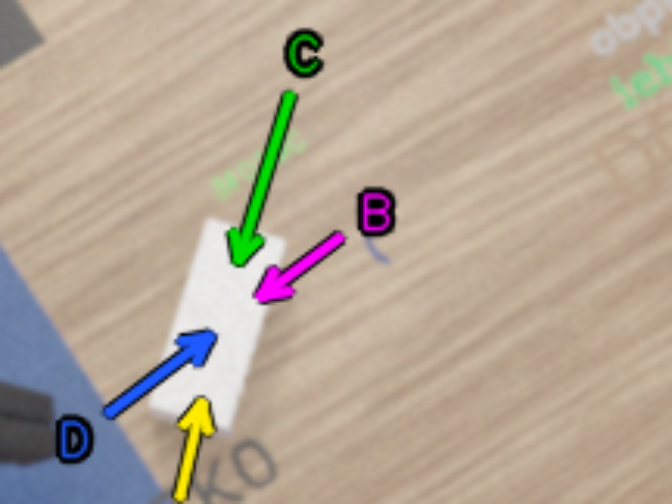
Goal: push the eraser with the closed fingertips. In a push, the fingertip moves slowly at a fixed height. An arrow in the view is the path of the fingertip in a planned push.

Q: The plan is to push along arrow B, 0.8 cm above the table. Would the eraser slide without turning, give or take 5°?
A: No.
